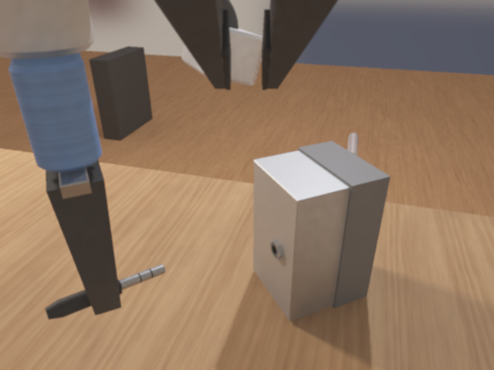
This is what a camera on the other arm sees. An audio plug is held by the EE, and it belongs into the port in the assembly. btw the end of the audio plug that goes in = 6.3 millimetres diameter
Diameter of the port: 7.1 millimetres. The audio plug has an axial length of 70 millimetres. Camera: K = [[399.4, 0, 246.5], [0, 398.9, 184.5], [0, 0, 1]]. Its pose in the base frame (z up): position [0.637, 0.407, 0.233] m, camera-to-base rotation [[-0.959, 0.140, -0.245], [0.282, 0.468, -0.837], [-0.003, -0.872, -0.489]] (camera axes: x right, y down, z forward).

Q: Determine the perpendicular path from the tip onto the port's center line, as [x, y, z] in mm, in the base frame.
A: [-0.9, 6.6, -5.8]
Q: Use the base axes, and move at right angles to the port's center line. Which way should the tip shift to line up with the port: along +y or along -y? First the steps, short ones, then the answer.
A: Move down in the image ≈ 8.8 mm, along [-0.09, 0.65, -0.75]
Move farther from the camera ≈ -1.2 mm, along [0.11, -0.74, -0.66]
y: 8.8 × 0.65 + -1.2 × -0.74 = 6.6 mm
So: +y
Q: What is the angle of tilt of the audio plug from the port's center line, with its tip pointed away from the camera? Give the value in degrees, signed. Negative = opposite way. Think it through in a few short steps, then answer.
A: If it were straight, the audio plug would be seen about 83° from end-on
It's seen about 71° from end-on
Its tail end leans 83 - 71 = 12° closer to the camera, so its tip points farther from the camera
So: 12
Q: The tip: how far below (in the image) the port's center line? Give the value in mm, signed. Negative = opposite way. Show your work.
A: Tip at (164, 268), port at (274, 249)
Gap along the axis ≈ 77.2 mm
Pushed straight in, it lands at (270, 238)
Its miss has a component of 12.5 px up in the image
Scale that way ≈ 1.42 px/mm
Offset = 12.5 / 1.42 = 8.8 mm
So: -8.8
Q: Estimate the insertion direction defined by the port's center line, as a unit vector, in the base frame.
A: [-0.99, -0.14, 0.00]
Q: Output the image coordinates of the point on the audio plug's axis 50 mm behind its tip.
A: (85, 299)
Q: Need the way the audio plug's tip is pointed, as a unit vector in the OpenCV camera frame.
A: [0.80, -0.24, 0.56]
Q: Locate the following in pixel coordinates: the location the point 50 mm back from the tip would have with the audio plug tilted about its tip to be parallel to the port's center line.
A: (82, 291)
